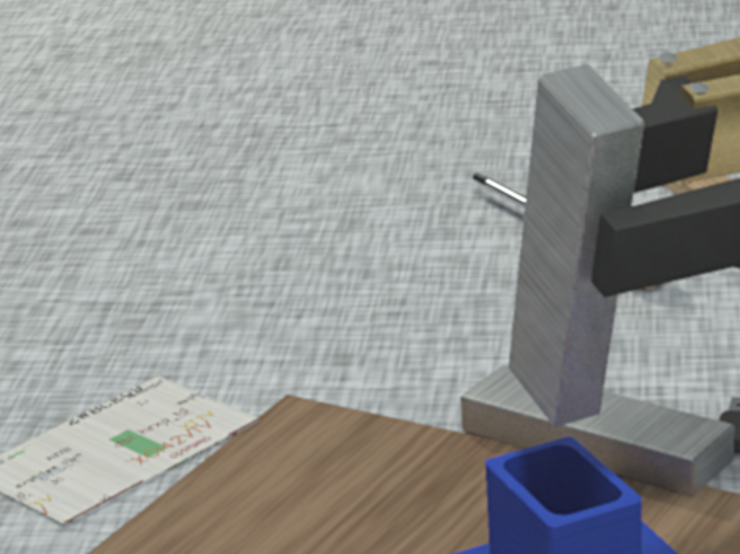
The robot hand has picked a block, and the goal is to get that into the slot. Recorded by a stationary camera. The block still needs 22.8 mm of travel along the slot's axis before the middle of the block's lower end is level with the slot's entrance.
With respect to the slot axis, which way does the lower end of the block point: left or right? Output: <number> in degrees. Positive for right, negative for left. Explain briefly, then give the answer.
Lower end at x=553, y=390
50 mm back along its center line: x=573, y=232
If it were straight, that would be at x=548, y=208
The difference has a component of 24.3 px right
At about 4.18 px/mm, that's 24.3 / 4.18 = 5.8 mm
Its tail end leans asin(5.8 / 50) = 7° that way, so its lower end points left
=> -7

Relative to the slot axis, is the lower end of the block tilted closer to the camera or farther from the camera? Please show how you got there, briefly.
If it were straight, the block would be seen about 62° from end-on
It's seen about 49° from end-on
Its tail end leans 62 - 49 = 13° closer to the camera, so its lower end points farther from the camera
=> Farther

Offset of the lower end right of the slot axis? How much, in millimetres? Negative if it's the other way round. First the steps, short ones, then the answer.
Lower end at x=553, y=390, slot at x=561, y=479
Gap along the axis ≈ 22.8 mm
Pushed straight in, it lands at x=555, y=467
Its miss has a component of 5.9 px left
Scale that way ≈ 3.83 px/mm
Offset = 5.9 / 3.83 = 1.5 mm
=> -1.5

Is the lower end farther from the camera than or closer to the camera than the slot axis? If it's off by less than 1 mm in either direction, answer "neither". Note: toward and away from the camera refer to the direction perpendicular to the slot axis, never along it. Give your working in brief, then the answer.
Lower end at x=553, y=390, slot at x=561, y=479
Gap along the axis ≈ 22.8 mm
Pushed straight in, it lands at x=555, y=467
Its miss has a component of 11.9 px farther from the camera
Scale that way ≈ 1.92 px/mm
Offset = 11.9 / 1.92 = 6.2 mm
=> Farther
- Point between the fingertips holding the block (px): x=568, y=217
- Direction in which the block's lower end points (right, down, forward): [-0.01, 0.68, 0.74]
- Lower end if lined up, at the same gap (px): x=559, y=402
